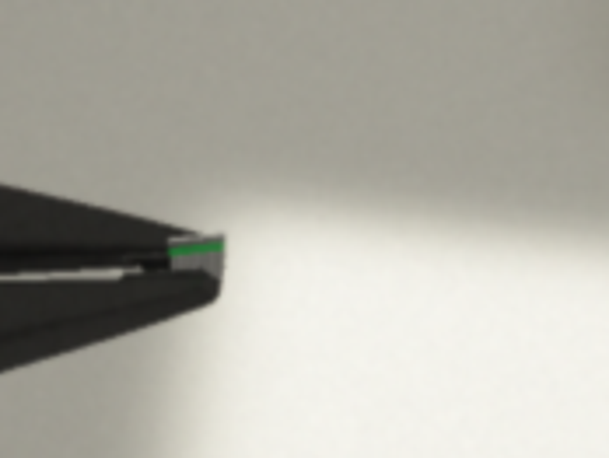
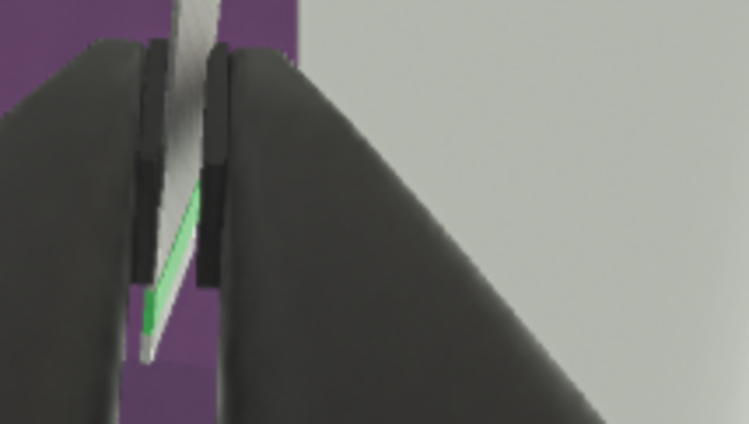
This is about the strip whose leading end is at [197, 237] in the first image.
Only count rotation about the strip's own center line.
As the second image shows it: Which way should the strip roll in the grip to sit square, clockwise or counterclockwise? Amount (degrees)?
Counterclockwise, 15°

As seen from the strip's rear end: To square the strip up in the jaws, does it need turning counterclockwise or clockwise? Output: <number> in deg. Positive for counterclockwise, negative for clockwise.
15

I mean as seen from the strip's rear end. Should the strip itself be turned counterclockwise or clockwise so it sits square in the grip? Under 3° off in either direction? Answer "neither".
Counterclockwise
